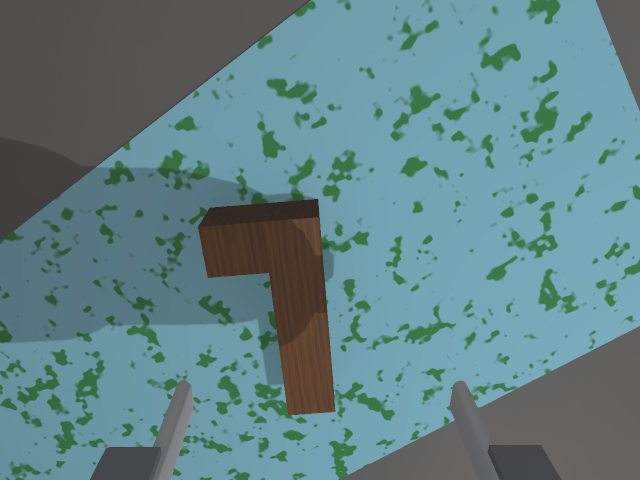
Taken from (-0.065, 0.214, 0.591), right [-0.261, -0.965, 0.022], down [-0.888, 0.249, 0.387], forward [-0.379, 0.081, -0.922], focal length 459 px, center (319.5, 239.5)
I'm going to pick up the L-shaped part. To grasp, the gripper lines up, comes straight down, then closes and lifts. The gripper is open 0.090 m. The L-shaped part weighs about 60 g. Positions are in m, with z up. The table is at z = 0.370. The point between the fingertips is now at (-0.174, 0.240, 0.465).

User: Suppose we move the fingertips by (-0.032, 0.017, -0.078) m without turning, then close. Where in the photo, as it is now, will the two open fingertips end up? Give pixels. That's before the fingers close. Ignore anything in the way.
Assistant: (218, 346) and (386, 346)

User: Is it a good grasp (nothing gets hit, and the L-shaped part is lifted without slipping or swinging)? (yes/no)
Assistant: yes
